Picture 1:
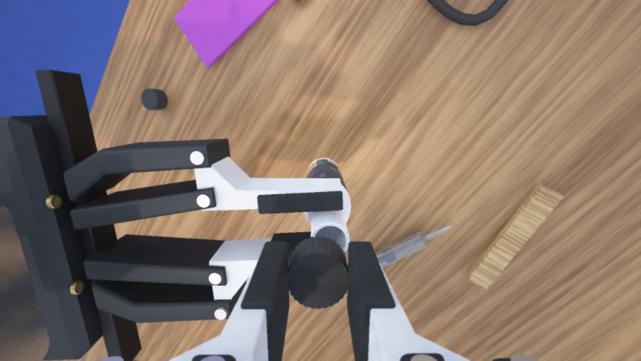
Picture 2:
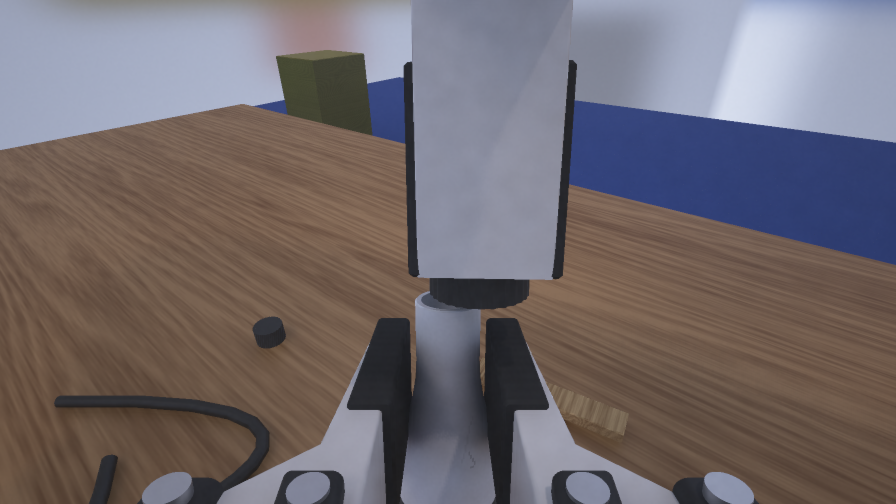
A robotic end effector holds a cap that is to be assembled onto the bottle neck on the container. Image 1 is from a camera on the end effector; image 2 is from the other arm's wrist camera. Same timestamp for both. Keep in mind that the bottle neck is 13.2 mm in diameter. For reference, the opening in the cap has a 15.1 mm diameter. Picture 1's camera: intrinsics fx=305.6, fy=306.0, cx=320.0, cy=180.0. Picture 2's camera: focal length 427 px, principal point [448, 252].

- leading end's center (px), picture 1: [318, 262]
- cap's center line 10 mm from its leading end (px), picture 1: [318, 278]
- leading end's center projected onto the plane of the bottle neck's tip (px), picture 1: [318, 257]
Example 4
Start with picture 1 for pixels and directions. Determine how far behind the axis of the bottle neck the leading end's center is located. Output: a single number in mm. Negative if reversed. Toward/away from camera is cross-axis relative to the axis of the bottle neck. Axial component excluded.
5.9
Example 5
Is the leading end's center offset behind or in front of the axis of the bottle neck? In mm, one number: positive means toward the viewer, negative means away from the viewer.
-5.9
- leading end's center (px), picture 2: [478, 291]
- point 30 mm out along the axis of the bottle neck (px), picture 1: [335, 292]
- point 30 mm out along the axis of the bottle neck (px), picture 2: [447, 145]
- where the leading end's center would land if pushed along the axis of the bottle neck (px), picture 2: [478, 307]
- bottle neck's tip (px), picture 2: [447, 299]
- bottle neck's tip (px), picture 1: [330, 240]
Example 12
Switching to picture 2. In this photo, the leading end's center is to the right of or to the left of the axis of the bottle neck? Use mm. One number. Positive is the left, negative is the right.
-6.0
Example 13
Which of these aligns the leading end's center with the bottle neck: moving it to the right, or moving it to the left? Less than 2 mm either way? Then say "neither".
left
